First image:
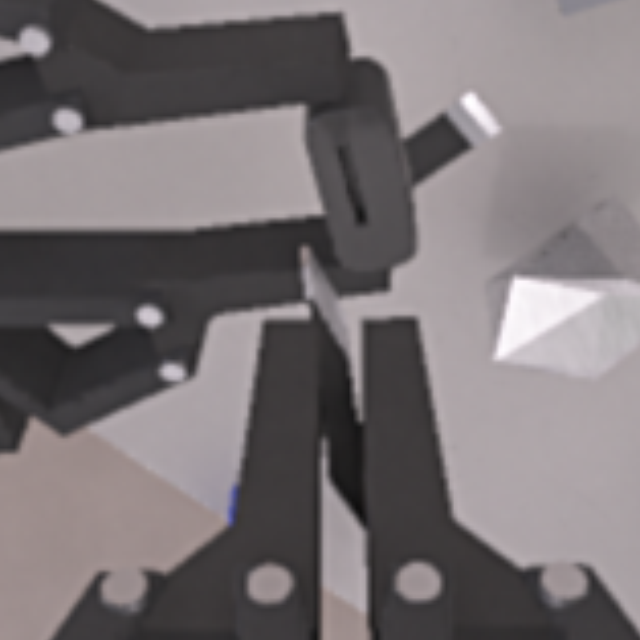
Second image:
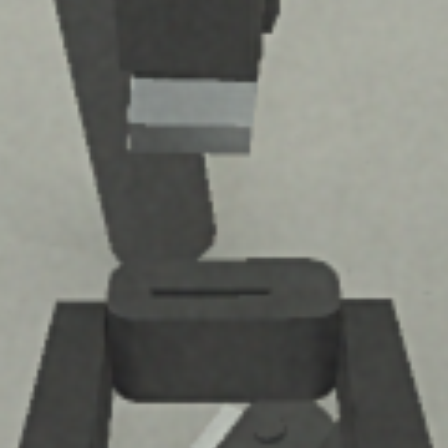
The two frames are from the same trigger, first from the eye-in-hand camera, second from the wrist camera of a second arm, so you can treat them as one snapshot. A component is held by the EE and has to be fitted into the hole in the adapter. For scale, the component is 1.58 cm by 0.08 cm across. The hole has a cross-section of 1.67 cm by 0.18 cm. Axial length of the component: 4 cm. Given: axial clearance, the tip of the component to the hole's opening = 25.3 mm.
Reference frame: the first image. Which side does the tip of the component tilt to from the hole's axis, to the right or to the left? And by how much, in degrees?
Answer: left, 5°

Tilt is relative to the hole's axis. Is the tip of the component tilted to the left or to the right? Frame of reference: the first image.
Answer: The tip is tilted to the left.

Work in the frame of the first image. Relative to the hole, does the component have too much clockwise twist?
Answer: No.

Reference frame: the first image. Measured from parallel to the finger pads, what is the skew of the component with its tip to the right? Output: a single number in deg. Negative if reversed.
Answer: -5

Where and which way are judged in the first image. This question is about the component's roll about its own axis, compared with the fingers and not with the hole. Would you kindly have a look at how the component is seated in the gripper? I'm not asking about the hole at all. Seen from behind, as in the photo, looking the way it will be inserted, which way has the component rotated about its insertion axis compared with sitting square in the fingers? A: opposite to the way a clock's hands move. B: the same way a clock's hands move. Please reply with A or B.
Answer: A

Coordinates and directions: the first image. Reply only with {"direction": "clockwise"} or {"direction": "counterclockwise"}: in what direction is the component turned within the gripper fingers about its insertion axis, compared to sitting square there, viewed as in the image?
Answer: {"direction": "counterclockwise"}

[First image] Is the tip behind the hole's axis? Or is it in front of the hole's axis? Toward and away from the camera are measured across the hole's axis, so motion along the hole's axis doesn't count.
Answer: in front

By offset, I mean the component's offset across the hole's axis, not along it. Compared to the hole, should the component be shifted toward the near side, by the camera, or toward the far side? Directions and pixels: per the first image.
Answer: Toward the far side, 1.6 mm.

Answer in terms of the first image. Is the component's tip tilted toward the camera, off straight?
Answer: Yes.

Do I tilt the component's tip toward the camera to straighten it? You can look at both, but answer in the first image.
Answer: No.
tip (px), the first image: (324, 280)
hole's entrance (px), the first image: (353, 187)
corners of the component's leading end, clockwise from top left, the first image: (301, 247), (306, 245), (345, 312), (340, 313)
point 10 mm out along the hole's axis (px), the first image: (354, 224)
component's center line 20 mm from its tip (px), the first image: (337, 386)
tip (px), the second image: (188, 152)
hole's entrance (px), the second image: (210, 291)
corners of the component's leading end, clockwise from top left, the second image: (126, 149), (248, 151), (249, 154), (127, 152)
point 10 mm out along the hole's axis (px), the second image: (209, 233)
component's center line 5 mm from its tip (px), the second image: (192, 116)
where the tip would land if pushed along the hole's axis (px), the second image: (193, 309)
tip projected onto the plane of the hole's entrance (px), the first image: (324, 180)

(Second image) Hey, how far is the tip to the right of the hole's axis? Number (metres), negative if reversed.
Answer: -0.0026
